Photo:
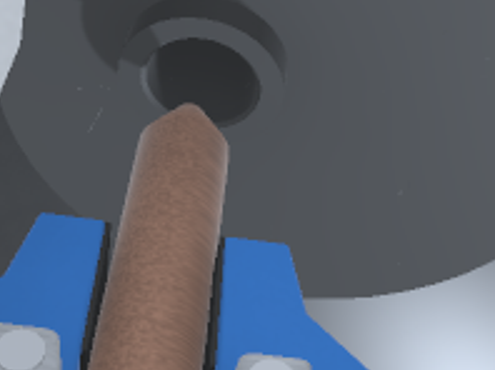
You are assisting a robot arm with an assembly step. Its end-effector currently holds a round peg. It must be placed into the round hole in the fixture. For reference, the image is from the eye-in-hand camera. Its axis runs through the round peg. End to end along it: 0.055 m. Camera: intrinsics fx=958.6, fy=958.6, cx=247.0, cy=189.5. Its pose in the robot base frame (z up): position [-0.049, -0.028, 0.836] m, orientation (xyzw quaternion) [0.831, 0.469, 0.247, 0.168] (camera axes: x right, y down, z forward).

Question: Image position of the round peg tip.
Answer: (190, 114)
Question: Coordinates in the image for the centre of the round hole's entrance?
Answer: (200, 85)
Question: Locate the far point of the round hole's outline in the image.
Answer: (190, 123)
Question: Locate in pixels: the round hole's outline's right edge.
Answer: (255, 99)
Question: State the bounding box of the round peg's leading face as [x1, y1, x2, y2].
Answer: [176, 103, 203, 124]
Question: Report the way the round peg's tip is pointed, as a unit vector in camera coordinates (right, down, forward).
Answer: [0.07, -0.71, 0.70]
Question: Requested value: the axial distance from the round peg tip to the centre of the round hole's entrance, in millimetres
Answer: 4.2 mm
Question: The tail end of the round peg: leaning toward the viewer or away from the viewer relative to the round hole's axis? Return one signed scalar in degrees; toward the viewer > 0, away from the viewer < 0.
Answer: 3.4
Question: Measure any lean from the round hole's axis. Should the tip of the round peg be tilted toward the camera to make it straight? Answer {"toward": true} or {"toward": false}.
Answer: {"toward": true}
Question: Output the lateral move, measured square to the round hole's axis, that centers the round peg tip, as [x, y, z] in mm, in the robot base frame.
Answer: [-1.0, 1.2, 0.7]
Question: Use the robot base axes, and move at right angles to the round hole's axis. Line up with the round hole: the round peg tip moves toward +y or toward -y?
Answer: +y
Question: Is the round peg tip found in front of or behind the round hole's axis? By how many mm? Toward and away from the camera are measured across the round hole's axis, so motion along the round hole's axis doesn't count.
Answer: behind, 1.6 mm
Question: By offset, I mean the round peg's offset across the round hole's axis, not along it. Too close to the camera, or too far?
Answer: Too far.
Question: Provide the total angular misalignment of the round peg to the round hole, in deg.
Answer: 4.4°
